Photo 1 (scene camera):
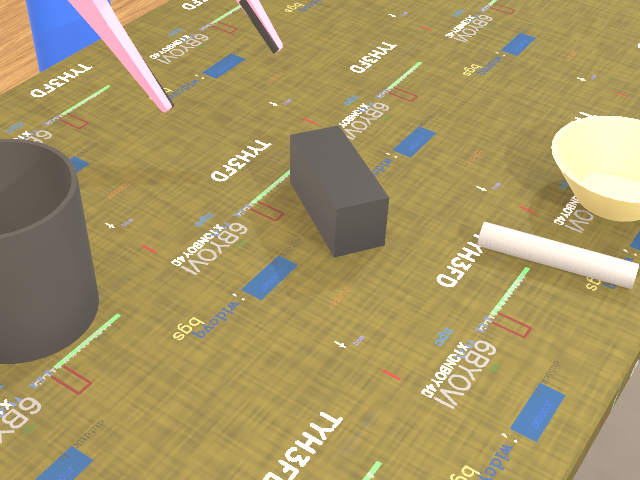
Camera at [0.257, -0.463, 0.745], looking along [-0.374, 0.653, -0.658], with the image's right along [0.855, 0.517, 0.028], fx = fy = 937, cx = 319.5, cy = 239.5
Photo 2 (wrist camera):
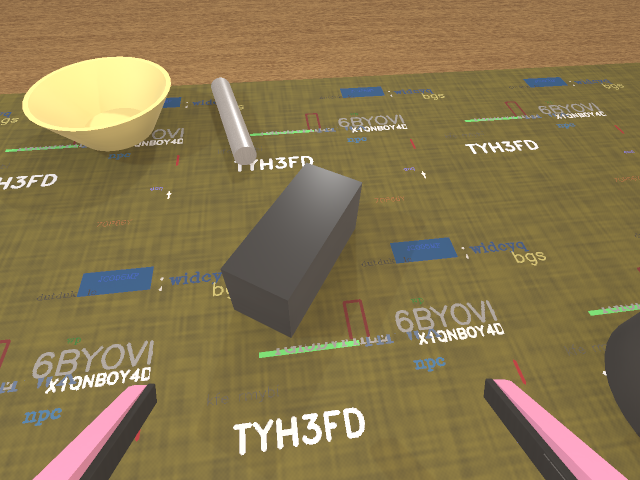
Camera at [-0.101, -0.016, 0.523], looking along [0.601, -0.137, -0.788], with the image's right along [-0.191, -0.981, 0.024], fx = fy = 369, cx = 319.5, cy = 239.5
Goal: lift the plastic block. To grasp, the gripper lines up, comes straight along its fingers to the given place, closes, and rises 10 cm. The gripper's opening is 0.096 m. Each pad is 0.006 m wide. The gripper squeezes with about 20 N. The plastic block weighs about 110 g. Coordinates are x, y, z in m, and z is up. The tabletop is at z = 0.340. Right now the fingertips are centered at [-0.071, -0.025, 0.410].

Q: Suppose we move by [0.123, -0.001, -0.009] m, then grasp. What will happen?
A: The fingers miss it, and close on air.
